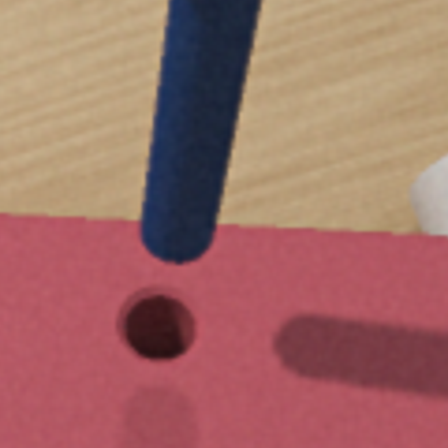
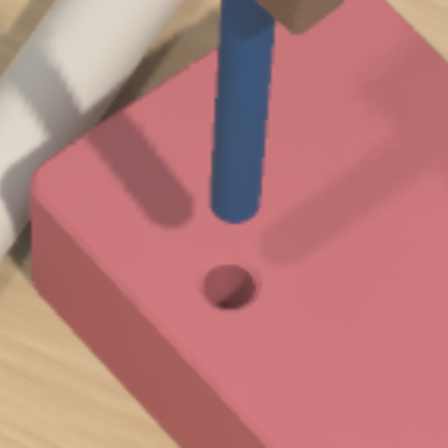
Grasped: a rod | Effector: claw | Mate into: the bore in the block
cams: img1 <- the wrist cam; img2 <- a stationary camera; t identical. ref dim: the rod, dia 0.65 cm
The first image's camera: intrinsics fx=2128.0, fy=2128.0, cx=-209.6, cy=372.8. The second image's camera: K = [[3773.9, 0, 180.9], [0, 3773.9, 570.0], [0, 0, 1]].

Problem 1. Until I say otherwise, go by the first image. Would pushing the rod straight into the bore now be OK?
Yes. It's lined up and straight, so slide it straight in.
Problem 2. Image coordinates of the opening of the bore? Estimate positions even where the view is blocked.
(160, 324)
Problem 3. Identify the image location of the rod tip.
(176, 234)
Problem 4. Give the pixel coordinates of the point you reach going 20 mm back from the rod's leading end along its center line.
(195, 118)
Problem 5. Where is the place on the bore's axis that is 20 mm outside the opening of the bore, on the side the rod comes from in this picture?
(177, 229)
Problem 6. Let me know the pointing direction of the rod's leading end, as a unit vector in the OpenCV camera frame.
[0.09, 0.39, 0.92]
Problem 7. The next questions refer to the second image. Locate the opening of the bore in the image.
(229, 283)
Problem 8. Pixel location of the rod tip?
(234, 204)
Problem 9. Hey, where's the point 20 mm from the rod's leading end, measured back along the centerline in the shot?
(240, 116)
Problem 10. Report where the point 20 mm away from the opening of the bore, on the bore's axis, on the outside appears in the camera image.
(235, 200)
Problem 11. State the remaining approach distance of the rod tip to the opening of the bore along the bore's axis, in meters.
0.019 m
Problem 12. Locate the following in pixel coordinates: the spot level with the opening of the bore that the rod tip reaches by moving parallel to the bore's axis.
(228, 283)
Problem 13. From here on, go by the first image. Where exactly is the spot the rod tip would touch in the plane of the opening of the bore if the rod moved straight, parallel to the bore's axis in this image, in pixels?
(160, 324)
